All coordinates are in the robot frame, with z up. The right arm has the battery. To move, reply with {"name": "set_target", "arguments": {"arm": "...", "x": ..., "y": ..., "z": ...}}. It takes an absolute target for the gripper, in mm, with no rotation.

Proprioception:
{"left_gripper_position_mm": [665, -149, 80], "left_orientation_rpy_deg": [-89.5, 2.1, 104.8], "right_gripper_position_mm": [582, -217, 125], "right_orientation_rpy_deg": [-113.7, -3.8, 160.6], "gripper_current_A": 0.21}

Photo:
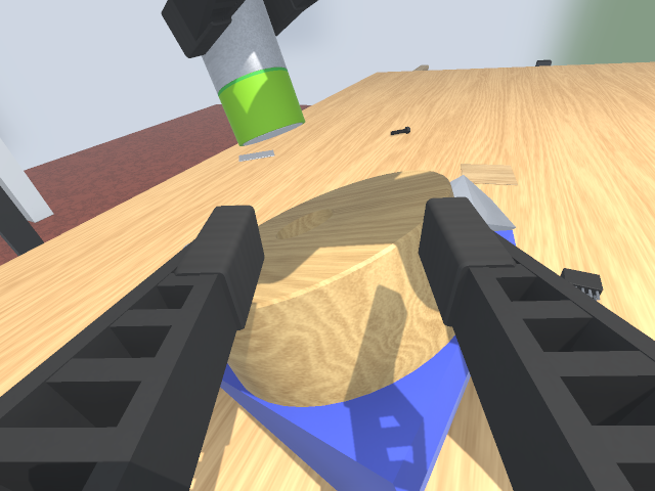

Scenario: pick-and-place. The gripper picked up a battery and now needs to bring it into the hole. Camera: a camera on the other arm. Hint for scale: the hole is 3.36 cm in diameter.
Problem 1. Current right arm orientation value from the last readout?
[-113.7, -3.8, 160.6]
